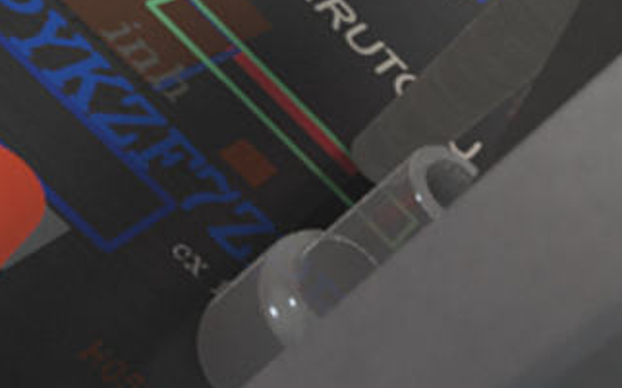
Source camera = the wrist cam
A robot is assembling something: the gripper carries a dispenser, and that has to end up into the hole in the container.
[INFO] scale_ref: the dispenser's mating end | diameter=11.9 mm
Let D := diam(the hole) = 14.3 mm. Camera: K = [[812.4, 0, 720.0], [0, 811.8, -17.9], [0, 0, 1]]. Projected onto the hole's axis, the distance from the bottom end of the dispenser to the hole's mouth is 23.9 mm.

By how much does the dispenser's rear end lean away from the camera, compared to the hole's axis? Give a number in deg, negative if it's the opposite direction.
-2
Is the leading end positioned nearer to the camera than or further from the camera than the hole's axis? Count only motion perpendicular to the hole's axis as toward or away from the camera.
Nearer
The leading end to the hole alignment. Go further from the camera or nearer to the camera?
Further
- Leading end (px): (512, 118)
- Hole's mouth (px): (454, 188)
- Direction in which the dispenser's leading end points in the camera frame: [-0.73, 0.63, 0.25]
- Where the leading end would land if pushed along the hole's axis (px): (426, 193)
